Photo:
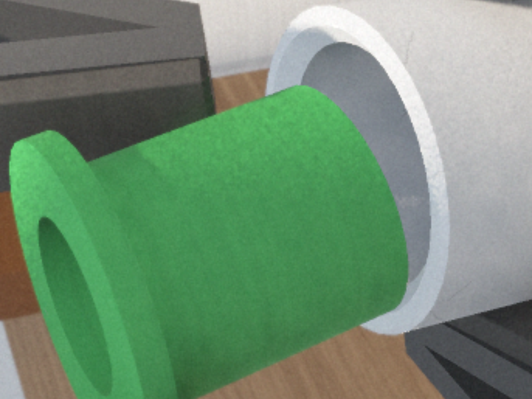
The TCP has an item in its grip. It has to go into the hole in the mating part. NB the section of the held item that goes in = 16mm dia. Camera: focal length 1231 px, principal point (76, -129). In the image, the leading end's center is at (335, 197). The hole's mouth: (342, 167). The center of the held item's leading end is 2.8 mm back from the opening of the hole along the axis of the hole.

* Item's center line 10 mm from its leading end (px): (208, 249)
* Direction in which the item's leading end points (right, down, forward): [0.91, -0.26, 0.32]
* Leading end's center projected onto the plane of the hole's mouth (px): (370, 189)
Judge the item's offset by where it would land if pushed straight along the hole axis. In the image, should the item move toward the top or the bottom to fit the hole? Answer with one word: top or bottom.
top
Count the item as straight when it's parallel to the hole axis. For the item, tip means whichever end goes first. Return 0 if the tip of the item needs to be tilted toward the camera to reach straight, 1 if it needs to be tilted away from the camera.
1
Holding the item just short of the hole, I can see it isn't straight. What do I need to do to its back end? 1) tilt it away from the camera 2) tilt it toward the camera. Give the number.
2
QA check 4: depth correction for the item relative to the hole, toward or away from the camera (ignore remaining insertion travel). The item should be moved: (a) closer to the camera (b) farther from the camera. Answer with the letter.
b
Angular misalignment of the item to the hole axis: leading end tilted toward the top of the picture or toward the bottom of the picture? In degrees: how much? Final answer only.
9° up
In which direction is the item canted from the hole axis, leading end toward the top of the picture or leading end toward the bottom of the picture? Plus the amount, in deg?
9° up
